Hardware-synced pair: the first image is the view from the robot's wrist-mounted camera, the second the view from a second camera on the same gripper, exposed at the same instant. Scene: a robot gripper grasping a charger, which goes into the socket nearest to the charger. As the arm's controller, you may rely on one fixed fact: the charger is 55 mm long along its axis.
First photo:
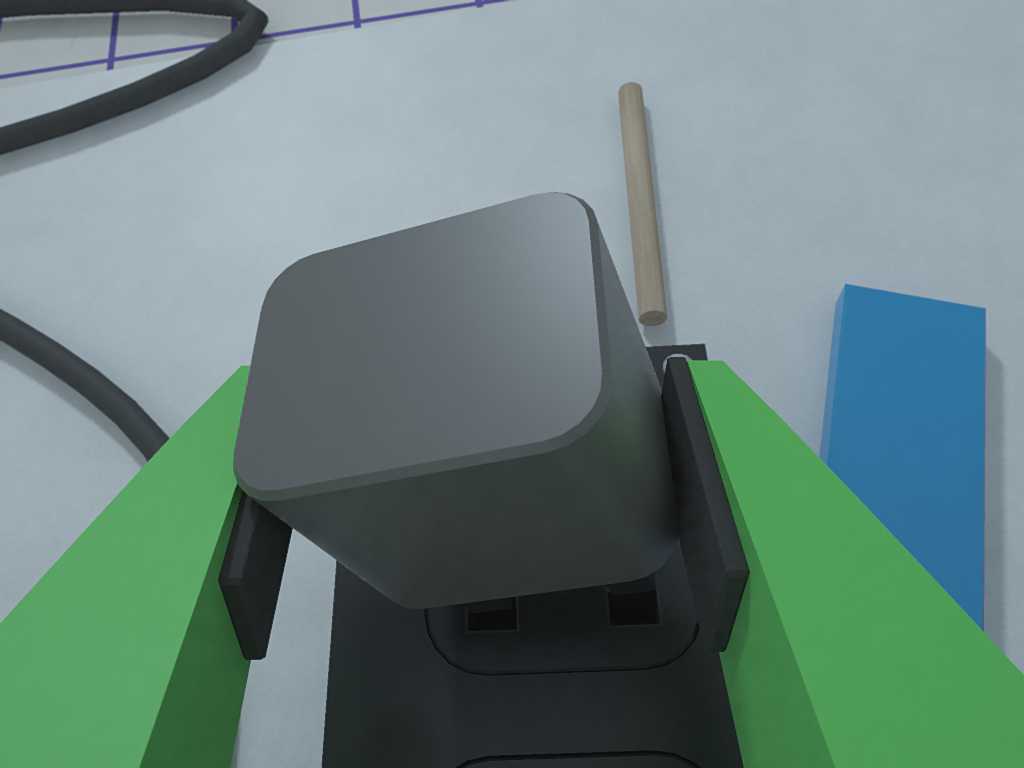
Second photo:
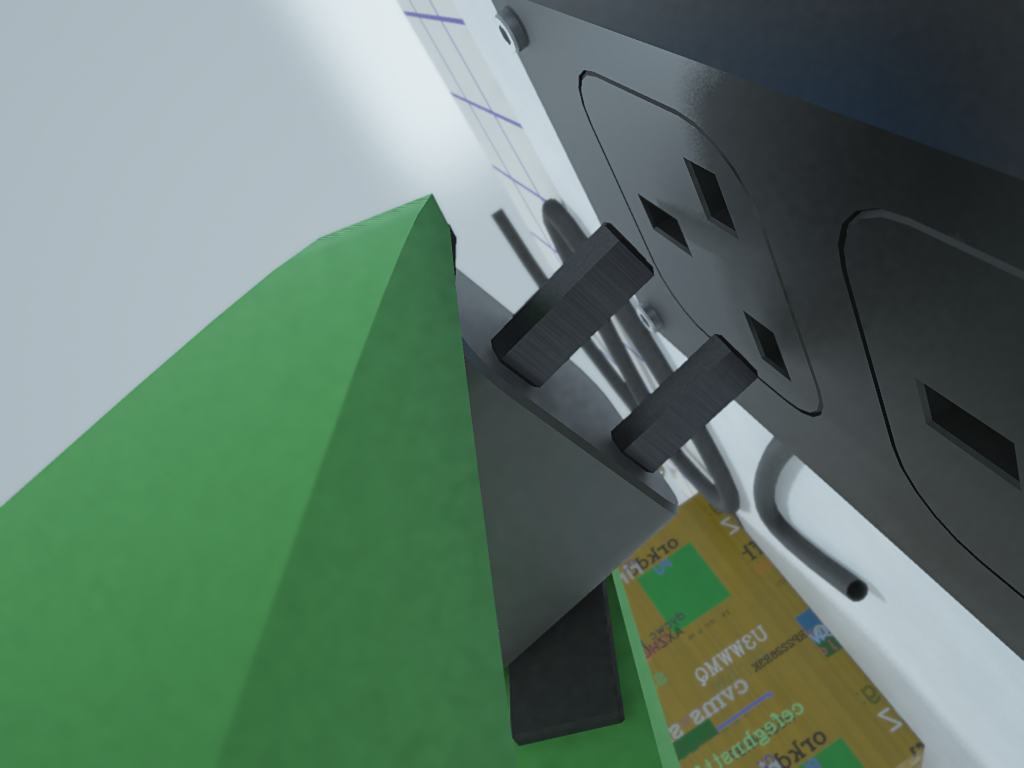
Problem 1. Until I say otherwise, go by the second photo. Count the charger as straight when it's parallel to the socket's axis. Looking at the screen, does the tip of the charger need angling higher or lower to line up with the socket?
Lower

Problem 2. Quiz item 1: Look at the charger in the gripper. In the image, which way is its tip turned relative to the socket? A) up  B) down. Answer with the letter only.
A

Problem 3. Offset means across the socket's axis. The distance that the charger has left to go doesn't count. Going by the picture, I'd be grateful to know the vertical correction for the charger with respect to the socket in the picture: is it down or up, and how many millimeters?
Down, 0.9 mm

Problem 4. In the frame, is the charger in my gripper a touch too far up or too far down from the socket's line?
up

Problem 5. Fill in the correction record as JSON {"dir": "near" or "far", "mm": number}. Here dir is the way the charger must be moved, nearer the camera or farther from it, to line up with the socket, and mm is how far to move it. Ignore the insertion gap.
{"dir": "near", "mm": 1.0}

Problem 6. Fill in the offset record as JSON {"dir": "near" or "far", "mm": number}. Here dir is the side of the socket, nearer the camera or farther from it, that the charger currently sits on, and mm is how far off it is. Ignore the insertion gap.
{"dir": "far", "mm": 1.0}

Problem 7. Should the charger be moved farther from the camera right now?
No

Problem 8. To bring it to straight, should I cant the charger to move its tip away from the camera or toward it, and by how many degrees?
Tip away from the camera, 13°
